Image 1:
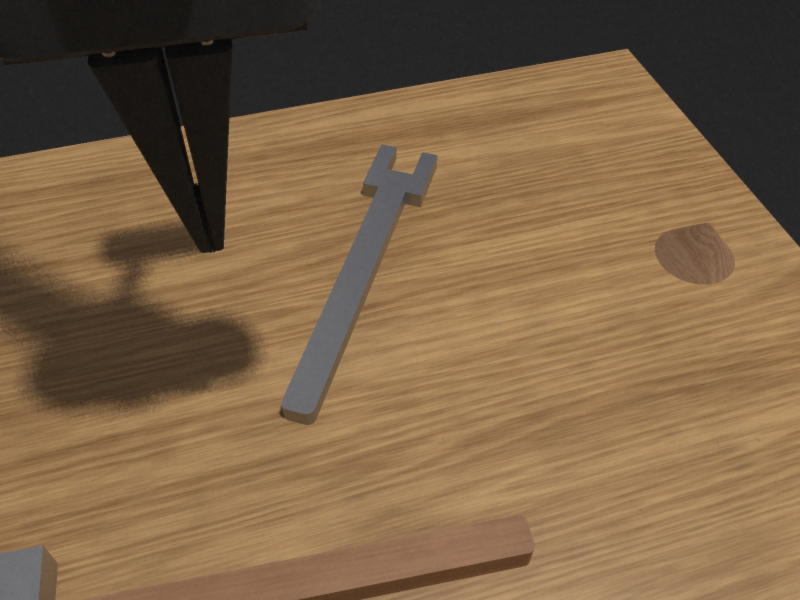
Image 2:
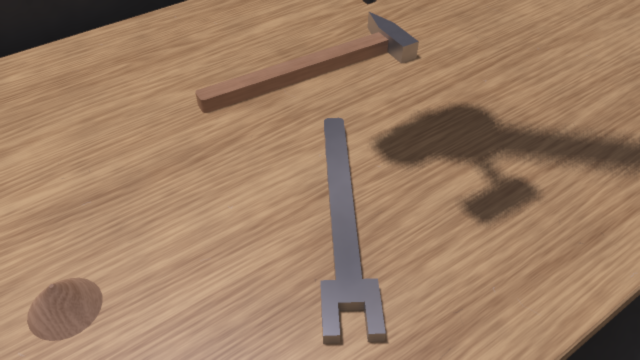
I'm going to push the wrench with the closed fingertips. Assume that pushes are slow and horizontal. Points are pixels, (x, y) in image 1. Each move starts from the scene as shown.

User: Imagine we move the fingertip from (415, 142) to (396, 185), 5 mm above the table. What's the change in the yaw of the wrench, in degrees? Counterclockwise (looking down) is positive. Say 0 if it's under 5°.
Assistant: 0

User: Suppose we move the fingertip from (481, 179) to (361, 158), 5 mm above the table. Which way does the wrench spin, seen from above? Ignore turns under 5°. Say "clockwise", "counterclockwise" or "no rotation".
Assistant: counterclockwise

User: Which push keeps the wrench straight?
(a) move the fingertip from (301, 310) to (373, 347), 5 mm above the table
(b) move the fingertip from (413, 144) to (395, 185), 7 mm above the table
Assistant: (b)

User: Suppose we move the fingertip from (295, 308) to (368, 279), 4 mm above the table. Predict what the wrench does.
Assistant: It slides, and turns counterclockwise by about 15° (seen from above).

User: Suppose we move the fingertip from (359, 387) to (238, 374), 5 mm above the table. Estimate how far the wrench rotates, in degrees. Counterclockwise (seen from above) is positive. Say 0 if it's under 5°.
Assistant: -20

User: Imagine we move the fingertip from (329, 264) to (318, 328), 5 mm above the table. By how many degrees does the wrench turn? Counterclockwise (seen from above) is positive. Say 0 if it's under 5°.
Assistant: 0

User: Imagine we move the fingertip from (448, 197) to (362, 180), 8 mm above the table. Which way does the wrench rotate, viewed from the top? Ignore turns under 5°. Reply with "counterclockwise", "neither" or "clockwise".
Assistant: counterclockwise

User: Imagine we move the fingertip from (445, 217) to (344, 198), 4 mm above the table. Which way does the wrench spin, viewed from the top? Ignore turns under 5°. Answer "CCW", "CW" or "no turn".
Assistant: CCW

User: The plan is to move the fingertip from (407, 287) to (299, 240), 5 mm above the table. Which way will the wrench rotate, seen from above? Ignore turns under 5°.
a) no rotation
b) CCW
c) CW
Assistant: c
